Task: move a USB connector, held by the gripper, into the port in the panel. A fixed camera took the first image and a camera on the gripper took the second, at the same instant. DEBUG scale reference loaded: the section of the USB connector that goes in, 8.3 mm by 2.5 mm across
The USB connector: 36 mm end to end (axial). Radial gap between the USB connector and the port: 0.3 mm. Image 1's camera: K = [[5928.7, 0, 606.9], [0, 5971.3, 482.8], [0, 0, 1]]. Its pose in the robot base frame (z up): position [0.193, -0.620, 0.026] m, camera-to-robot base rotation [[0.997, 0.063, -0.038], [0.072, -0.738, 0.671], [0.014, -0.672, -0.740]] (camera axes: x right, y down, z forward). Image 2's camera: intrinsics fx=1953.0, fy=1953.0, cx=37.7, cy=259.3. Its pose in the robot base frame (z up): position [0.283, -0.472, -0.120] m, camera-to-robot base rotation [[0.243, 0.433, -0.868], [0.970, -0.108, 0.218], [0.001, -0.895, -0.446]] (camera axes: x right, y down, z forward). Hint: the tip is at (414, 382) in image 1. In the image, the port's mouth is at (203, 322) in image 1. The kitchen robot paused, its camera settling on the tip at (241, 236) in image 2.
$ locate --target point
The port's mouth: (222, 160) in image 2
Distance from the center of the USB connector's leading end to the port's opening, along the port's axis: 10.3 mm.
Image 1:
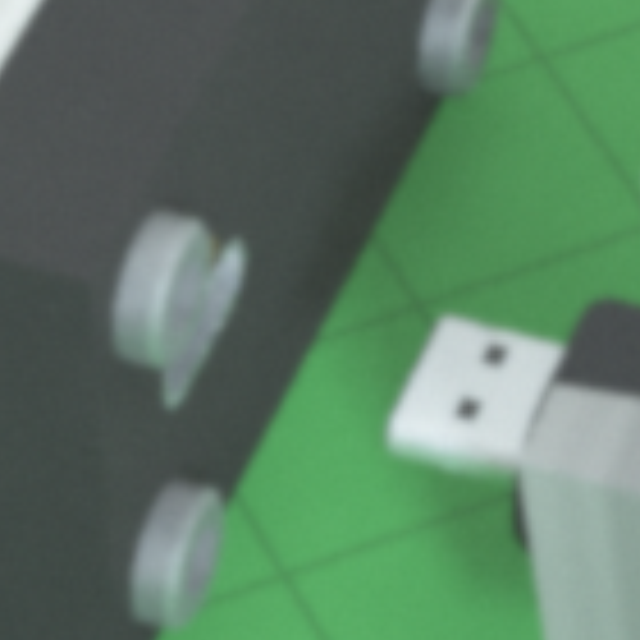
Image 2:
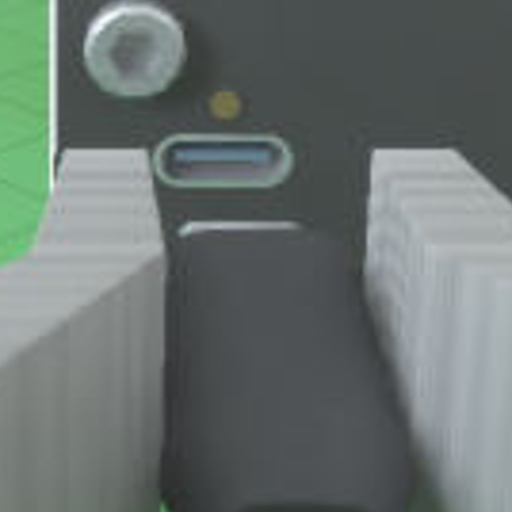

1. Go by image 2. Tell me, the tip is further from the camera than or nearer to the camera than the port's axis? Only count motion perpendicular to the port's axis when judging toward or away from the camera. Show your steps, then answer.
Image 2: tip at (241, 236), port at (222, 160)
Image 1: tip at (414, 382), port at (203, 322)
Let g be the gap along the axis, d the offset away from image 2's camera, and s the offset to the right in image 2
s ≈ 0.4 mm
In image 2 it looks 5.1 mm out along the axis: 0.41 g + 0.91 d = 5.1
In image 1 it looks 10.2 mm out along the axis: 0.96 g + 0.24 d + 0.14 s = 10.2
Solving: g = 10.3 mm, d = 1.0 mm
=> further

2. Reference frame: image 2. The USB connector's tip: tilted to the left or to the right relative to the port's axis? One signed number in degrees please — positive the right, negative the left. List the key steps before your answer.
Tip at (241, 236)
30 mm back along its center line: (288, 486)
If it were straight, that would be at (282, 484)
The difference has a component of 5.4 px to the right
At about 19.09 px/mm, that's 5.4 / 19.09 = 0.3 mm
Its tail end leans asin(0.3 / 30) = 1° that way, so its tip points to the left
=> -1

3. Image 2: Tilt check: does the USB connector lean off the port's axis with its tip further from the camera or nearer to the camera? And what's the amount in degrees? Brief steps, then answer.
Tip at (241, 236)
30 mm back along its center line: (288, 486)
If it were straight, that would be at (282, 484)
The difference has a component of 3.5 px further from the camera
At about 15.97 px/mm, that's 3.5 / 15.97 = 0.2 mm
Its tail end leans asin(0.2 / 30) = 0° that way
=> 0°

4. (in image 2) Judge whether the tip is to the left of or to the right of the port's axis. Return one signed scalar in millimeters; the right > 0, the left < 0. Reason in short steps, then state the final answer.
Tip at (241, 236), port at (222, 160)
Gap along the axis ≈ 10.3 mm
Pushed straight in, it lands at (230, 173)
Its miss has a component of 6.1 px to the right
Scale that way ≈ 14.15 px/mm
Offset = 6.1 / 14.15 = 0.4 mm
=> 0.4
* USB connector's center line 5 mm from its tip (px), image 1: (515, 409)
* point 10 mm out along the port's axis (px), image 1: (403, 376)
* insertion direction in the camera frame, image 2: [0.02, -0.45, 0.89]
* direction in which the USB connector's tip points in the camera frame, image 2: [0.01, -0.45, 0.89]
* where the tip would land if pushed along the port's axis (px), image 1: (209, 327)

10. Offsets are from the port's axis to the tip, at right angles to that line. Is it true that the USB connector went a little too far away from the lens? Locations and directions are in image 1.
Yes
